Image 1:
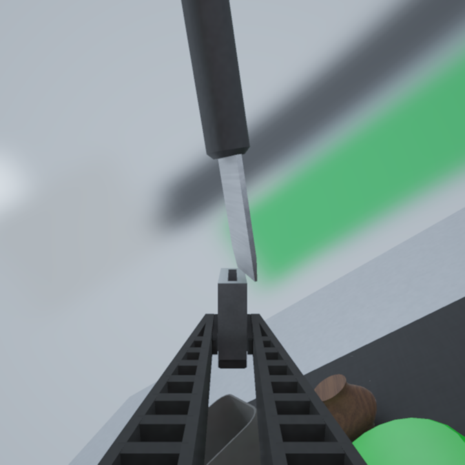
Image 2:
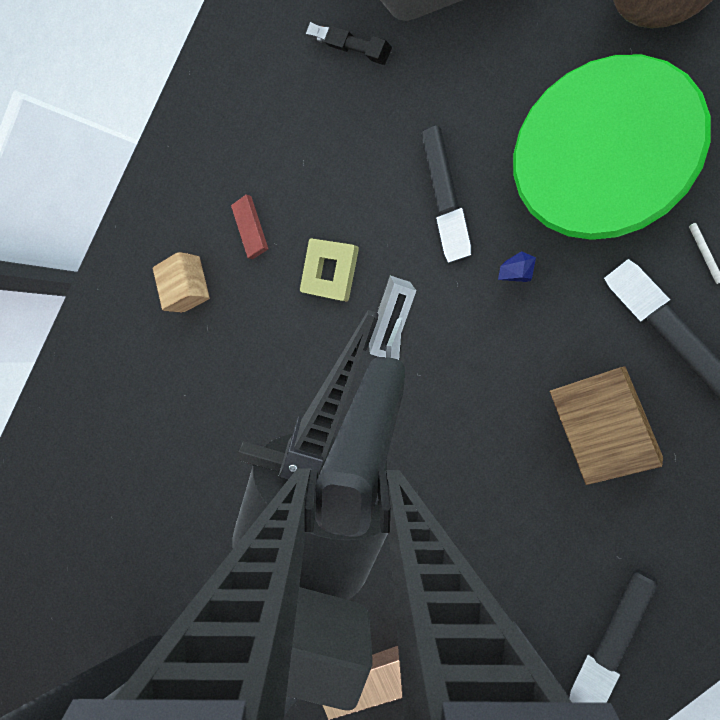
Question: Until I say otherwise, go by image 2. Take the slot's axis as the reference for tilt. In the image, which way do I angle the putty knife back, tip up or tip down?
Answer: Tip down
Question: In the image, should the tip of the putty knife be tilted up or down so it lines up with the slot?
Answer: down
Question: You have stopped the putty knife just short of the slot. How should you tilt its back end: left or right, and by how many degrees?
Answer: Right, 11°
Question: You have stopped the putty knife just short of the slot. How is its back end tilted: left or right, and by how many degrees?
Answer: Left, 11°
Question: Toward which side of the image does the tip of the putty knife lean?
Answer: Right
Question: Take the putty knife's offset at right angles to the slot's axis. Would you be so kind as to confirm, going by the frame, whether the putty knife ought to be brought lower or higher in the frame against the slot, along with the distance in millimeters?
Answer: Higher, 7 mm
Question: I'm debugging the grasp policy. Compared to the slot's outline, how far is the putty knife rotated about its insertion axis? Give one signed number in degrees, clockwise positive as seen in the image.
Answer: -15°
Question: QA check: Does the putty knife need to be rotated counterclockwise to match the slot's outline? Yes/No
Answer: No
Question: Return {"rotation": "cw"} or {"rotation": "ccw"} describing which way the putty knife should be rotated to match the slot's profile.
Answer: {"rotation": "cw"}
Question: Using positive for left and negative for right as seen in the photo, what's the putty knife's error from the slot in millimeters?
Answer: -3 mm
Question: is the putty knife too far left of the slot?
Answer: no
